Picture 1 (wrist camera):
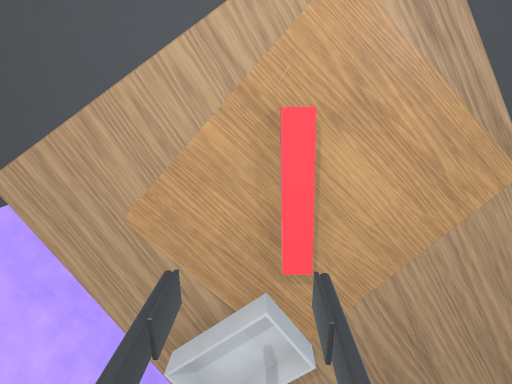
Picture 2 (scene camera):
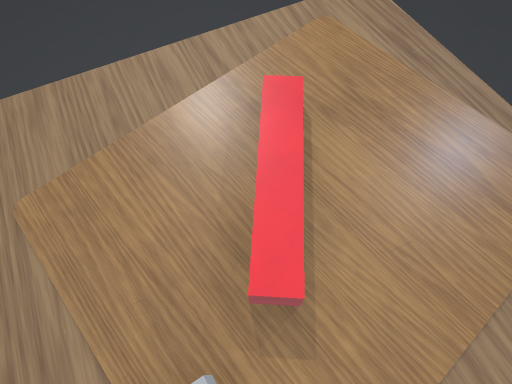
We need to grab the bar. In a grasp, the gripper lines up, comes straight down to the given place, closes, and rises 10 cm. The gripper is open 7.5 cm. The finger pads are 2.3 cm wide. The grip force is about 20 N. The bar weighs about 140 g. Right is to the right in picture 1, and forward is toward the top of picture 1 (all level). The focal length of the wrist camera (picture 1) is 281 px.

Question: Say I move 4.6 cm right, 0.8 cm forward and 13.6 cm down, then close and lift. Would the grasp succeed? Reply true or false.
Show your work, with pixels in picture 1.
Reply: Open fingertips: [262, 199] and [336, 199]
Their height above the table: 3.1 cm
Way in: clear.
Between the pads: nothing. They close 0.5 cm short of it.
Answer: false

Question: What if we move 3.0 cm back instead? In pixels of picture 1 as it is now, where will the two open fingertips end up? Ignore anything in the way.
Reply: [184, 329] and [309, 332]

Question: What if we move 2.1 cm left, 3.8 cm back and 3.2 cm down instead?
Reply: [169, 304] and [273, 306]

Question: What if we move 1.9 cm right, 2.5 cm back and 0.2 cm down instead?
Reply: [216, 320] and [342, 323]

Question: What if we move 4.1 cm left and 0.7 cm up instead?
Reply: [104, 292] and [239, 295]
